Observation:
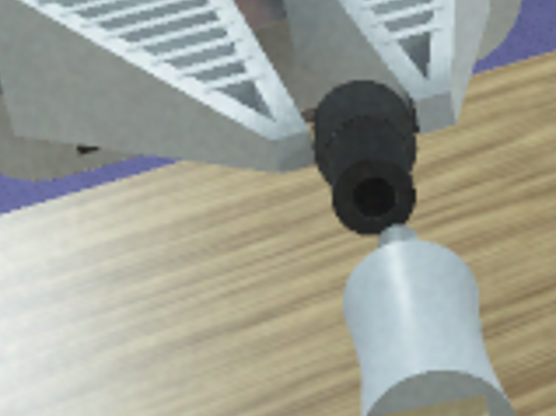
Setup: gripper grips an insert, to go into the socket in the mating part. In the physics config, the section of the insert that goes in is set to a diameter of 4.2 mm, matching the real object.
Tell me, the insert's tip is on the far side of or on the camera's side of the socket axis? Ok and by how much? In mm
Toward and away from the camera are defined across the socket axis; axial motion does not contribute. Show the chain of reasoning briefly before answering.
Tip at [398, 244], socket at [374, 198]
Gap along the axis ≈ 23.3 mm
Pushed straight in, it lands at [381, 155]
Its miss has a component of 40.1 px towards the camera
Scale that way ≈ 8.38 px/mm
Offset = 40.1 / 8.38 = 4.8 mm
Answer: Camera's side, 4.8 mm
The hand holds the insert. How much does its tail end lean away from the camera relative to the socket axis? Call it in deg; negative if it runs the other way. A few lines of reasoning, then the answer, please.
Tip at [398, 244]
30 mm back along its center line: [432, 404]
If it were straight, that would be at [429, 402]
The difference has a component of 2.1 px away from the camera
At about 11.19 px/mm, that's 2.1 / 11.19 = 0.2 mm
Its tail end leans asin(0.2 / 30) = 0° that way
Answer: 0
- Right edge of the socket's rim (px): [395, 194]
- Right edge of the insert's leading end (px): [420, 240]
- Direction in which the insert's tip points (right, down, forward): [-0.05, -0.32, 0.95]
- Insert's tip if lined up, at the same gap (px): [390, 291]
